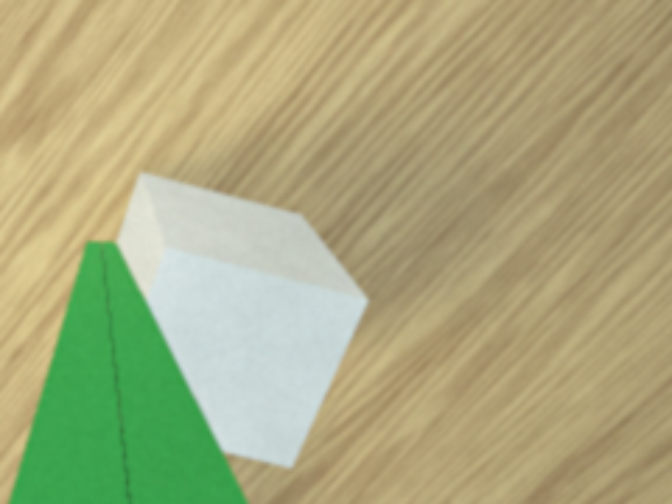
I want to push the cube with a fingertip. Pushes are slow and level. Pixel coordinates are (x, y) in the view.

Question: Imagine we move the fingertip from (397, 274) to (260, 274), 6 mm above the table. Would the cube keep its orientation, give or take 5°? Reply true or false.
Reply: true

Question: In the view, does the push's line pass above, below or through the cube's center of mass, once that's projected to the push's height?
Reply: Through it

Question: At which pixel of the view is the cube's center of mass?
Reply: (210, 309)

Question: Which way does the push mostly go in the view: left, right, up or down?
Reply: left
